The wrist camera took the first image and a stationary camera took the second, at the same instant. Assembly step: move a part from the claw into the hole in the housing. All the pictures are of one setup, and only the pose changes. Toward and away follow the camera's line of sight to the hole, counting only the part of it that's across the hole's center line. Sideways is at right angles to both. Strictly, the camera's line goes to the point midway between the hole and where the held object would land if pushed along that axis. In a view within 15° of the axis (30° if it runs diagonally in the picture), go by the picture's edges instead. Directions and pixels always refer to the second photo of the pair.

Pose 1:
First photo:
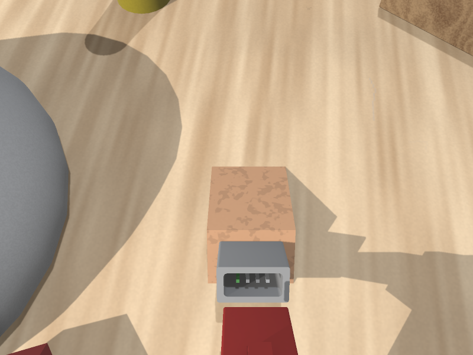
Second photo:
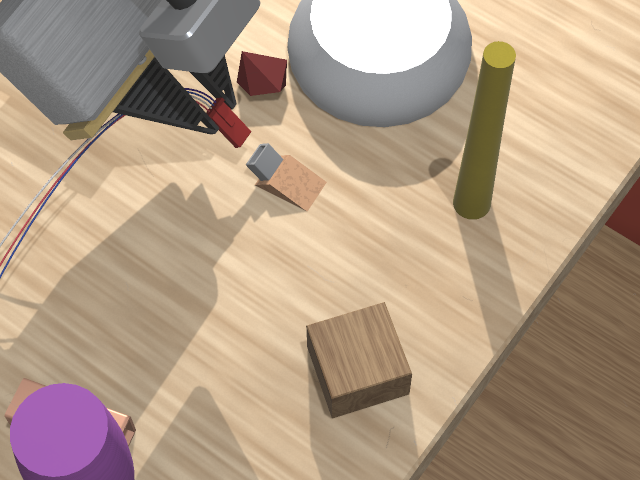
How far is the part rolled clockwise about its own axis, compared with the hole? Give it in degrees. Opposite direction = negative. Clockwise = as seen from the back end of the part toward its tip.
0.0
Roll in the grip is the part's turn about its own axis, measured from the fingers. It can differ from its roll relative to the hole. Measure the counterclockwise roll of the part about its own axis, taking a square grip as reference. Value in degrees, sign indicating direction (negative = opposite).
0.0
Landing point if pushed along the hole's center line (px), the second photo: (257, 154)

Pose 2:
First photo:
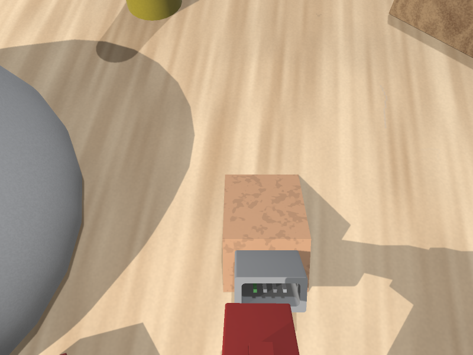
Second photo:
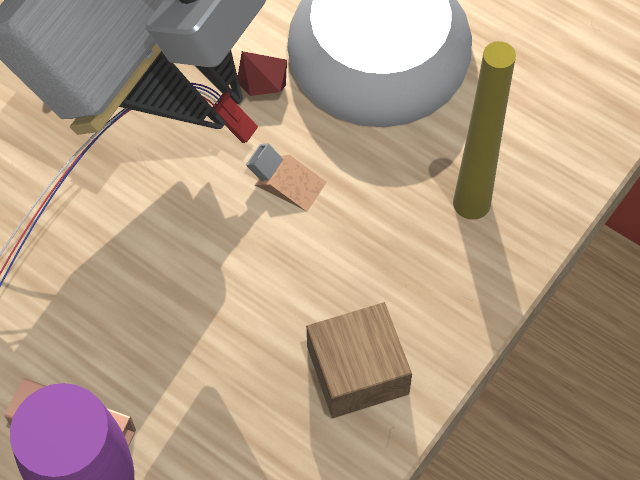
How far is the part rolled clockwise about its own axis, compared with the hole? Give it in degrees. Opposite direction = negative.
0.0
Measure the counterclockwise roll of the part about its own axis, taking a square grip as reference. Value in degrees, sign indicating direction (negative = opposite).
0.0
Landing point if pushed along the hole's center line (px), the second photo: (263, 149)

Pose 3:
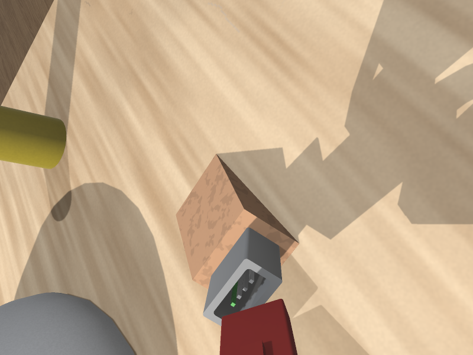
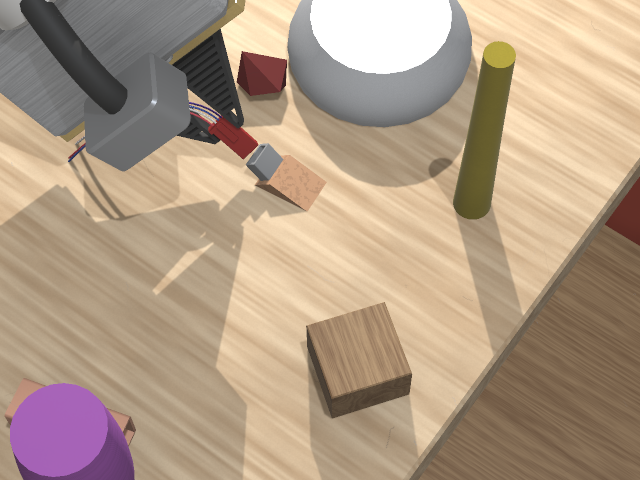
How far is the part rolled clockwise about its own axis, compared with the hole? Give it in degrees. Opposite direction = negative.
37.4
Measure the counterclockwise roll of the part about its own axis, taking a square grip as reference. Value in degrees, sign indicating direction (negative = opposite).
19.5
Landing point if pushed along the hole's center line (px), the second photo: (253, 154)

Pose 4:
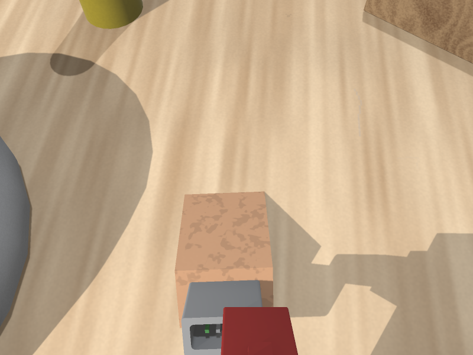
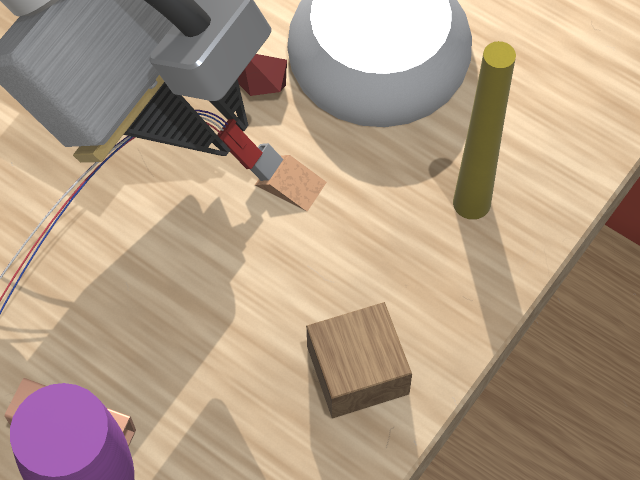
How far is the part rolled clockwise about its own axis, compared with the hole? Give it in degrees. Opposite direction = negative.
2.3
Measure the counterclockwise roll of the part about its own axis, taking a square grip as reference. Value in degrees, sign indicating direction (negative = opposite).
0.0
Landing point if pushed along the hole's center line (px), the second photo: (255, 162)

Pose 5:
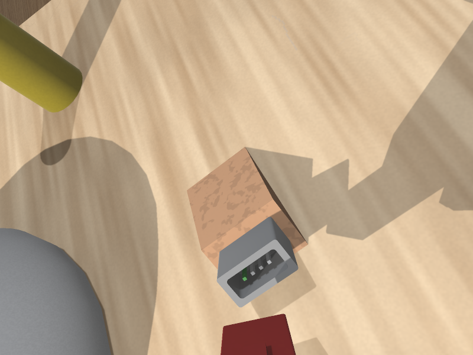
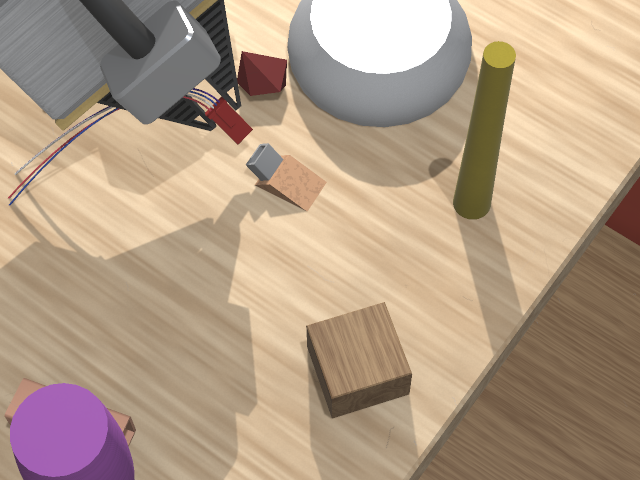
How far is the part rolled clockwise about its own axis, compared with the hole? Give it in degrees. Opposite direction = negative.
24.8
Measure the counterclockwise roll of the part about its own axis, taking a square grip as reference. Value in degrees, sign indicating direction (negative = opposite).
12.5
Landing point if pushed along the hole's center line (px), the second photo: (256, 148)

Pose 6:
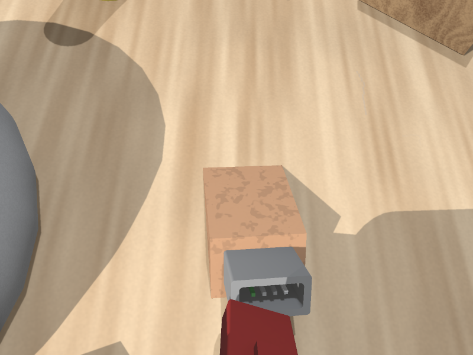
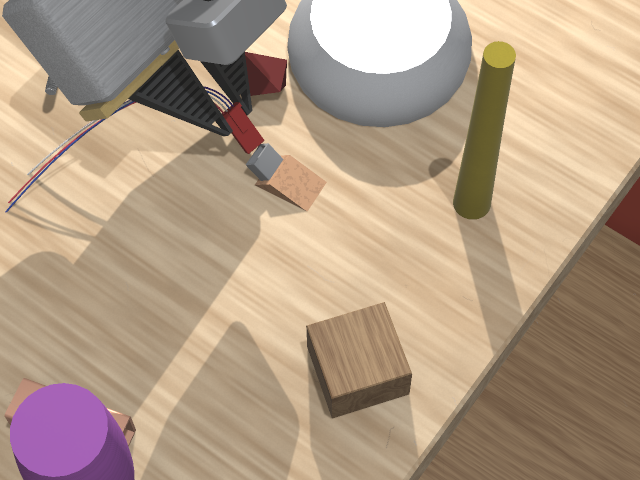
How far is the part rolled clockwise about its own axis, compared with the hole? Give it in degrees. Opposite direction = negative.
18.1
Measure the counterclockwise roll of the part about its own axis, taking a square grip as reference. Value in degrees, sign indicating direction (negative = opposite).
-18.1
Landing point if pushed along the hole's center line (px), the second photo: (257, 149)
